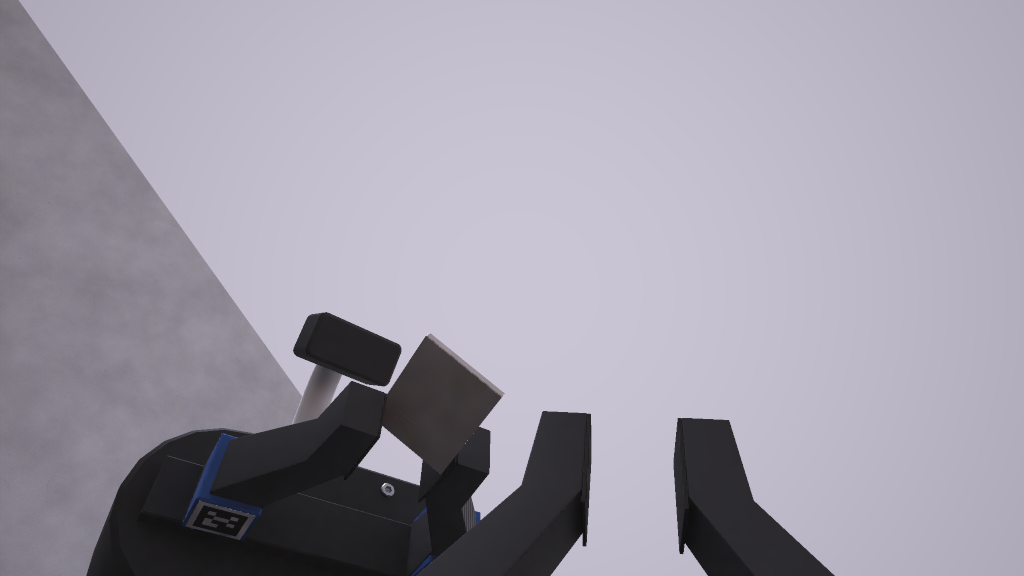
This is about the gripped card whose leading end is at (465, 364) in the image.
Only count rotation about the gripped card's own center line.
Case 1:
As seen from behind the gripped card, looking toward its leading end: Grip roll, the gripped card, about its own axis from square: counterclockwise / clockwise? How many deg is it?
counterclockwise, 29.1 degrees

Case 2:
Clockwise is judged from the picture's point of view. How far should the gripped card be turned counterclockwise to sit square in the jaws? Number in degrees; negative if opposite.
29.1
